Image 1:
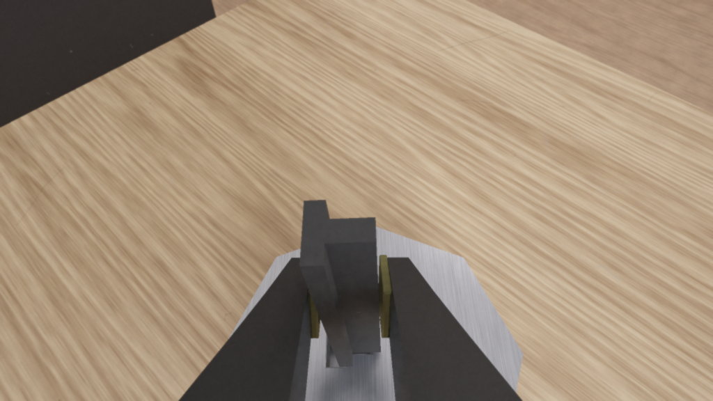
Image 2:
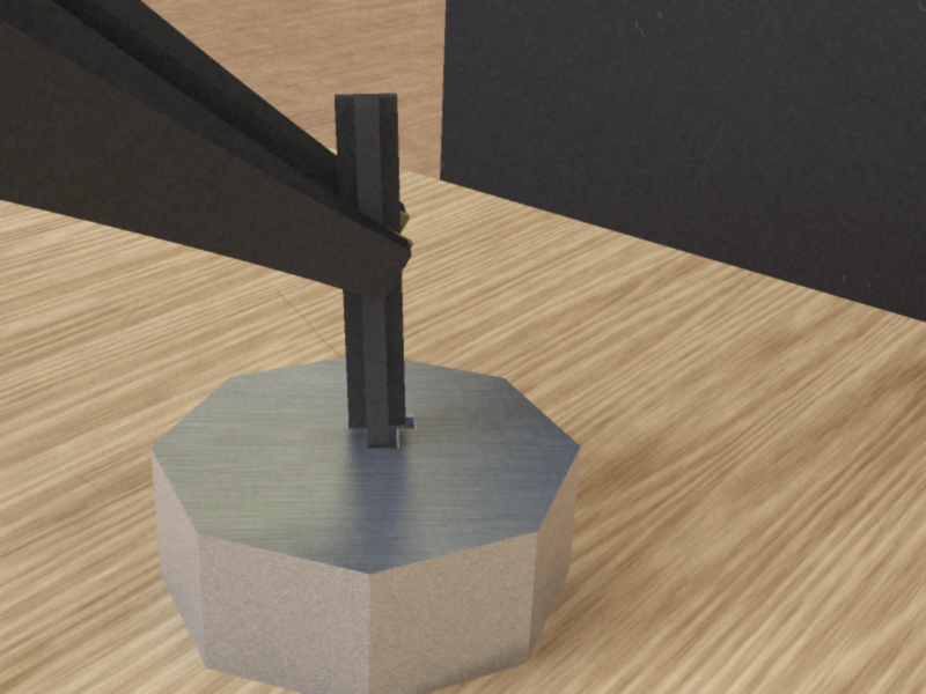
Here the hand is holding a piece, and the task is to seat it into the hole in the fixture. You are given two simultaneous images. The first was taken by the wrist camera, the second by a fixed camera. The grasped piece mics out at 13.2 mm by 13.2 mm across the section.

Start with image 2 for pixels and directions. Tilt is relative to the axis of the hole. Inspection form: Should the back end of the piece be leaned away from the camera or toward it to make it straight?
The back end should be leaned 3.8° toward the camera.

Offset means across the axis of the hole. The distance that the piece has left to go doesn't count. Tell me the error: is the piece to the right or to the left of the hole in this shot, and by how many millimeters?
To the left, 1.1 millimeters

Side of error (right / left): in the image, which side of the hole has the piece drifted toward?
Left

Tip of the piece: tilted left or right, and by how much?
Right by 2.4°

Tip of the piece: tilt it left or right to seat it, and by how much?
Left by 2.4°

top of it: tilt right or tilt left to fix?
right

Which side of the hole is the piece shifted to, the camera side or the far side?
The camera side, 3.3 mm.

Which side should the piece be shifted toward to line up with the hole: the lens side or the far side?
the far side
